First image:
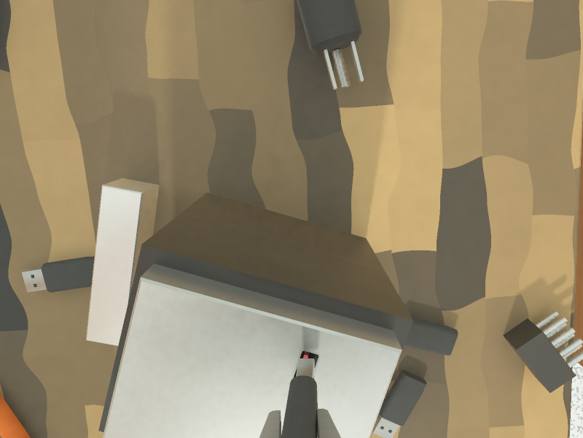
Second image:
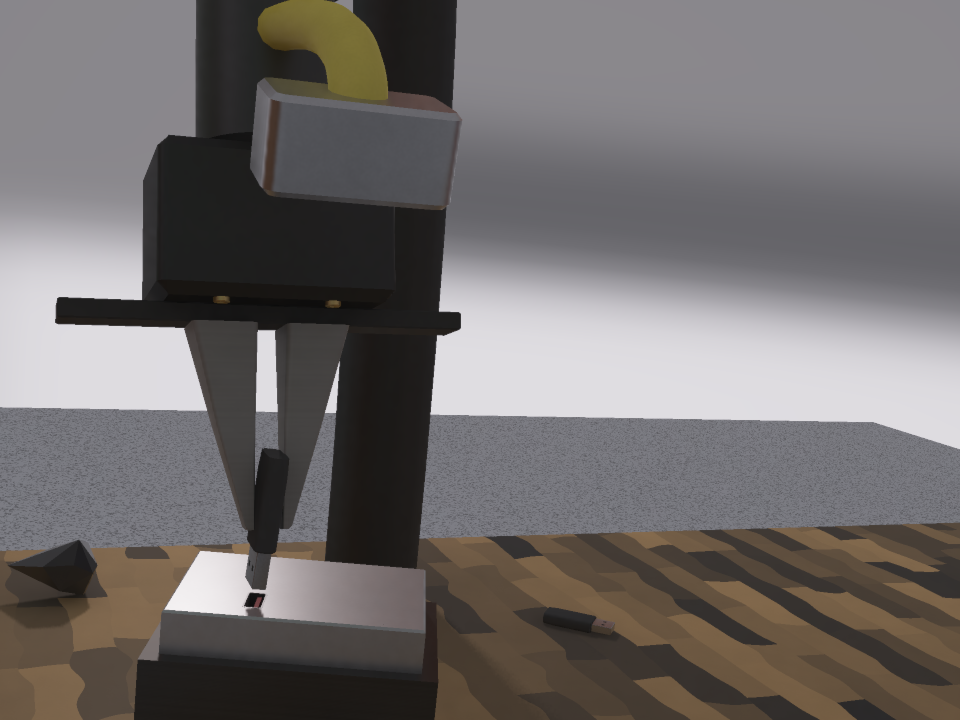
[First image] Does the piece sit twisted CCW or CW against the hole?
It sits twisted 18.4° CCW.
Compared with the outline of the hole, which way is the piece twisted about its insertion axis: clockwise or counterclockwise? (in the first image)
It's twisted counterclockwise.
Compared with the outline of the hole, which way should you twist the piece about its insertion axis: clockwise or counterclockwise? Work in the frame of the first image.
Twist it clockwise.
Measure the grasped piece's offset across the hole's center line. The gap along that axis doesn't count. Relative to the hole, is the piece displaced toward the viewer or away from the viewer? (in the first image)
Toward the viewer
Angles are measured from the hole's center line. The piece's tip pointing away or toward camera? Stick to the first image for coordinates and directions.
toward
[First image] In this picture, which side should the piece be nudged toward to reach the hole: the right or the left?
It should be nudged toward the left.
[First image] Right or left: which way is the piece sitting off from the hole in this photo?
right
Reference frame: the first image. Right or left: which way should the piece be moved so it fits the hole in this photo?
left
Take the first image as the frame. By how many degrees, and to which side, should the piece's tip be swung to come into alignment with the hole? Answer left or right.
4.7 degrees, left
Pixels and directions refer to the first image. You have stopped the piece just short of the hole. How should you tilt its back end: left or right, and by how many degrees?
Right, 4.7°
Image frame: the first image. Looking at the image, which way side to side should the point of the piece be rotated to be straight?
Left
